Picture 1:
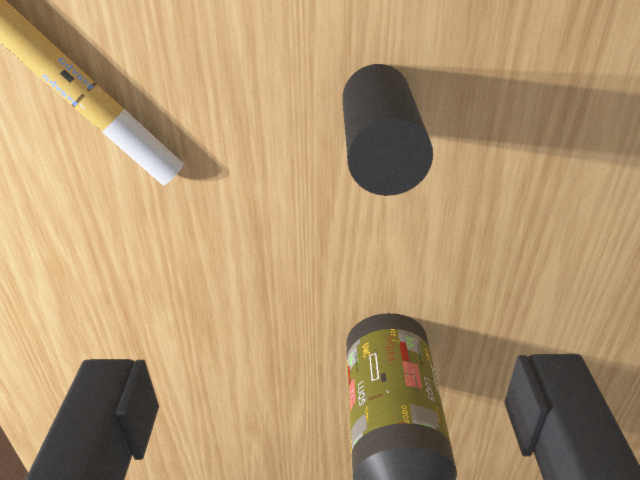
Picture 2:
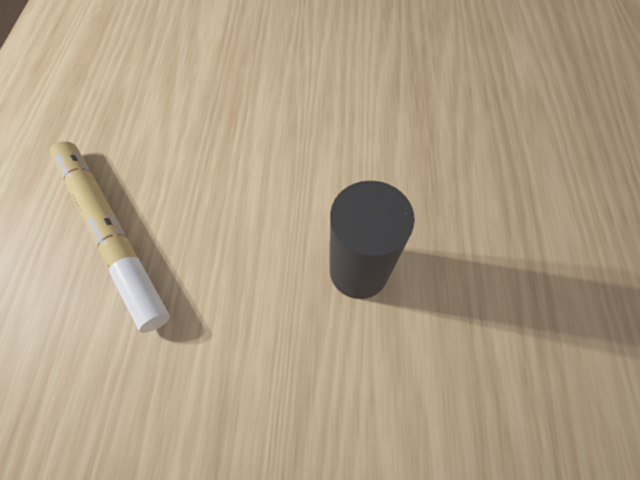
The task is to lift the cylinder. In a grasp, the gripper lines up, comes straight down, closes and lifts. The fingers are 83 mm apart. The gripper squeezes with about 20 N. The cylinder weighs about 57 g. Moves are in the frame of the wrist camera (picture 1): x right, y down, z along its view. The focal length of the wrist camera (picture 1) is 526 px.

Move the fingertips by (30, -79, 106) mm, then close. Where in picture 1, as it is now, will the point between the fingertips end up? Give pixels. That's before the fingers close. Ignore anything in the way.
(395, 134)

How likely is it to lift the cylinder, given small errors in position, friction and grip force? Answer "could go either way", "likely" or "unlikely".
likely
